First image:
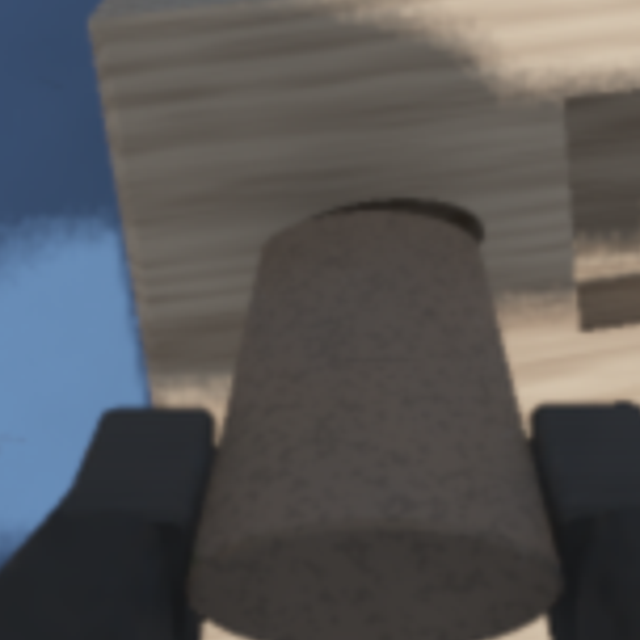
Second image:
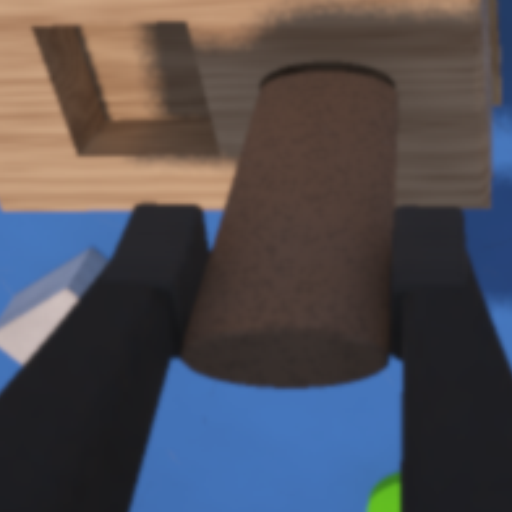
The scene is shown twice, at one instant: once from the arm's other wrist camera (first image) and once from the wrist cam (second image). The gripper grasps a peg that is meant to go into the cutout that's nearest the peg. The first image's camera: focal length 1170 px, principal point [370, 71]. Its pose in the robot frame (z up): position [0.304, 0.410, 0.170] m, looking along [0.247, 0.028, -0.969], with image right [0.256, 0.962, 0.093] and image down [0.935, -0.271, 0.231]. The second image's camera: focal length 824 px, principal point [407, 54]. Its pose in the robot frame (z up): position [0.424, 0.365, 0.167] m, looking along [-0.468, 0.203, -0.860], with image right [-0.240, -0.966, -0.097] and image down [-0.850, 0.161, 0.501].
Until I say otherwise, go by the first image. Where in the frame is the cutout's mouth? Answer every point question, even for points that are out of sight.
[376, 245]

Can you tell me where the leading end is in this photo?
[370, 253]

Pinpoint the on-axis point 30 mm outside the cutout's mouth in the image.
[410, 374]

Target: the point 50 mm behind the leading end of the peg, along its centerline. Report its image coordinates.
[373, 535]

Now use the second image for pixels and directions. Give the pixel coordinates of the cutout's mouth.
[326, 87]

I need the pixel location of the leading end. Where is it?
[328, 95]

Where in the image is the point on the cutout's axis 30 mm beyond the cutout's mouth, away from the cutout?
[288, 199]

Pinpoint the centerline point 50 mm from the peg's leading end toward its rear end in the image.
[291, 321]

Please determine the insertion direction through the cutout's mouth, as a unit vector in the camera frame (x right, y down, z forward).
[0.10, -0.50, 0.86]

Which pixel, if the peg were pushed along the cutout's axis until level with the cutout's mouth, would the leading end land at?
[331, 88]

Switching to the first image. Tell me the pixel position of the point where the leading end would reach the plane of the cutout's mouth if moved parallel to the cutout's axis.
[368, 245]

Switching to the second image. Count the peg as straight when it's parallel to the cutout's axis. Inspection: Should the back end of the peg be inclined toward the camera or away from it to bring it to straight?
The back end should be inclined 2° away from the camera.

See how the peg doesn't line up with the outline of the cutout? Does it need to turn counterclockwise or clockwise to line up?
counterclockwise

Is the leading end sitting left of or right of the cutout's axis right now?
Right

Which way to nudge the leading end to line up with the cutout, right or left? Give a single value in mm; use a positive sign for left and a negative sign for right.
0.9

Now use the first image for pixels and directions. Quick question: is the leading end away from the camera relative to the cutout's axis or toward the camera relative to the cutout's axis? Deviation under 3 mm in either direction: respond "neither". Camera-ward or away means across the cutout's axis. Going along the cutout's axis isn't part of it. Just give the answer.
neither
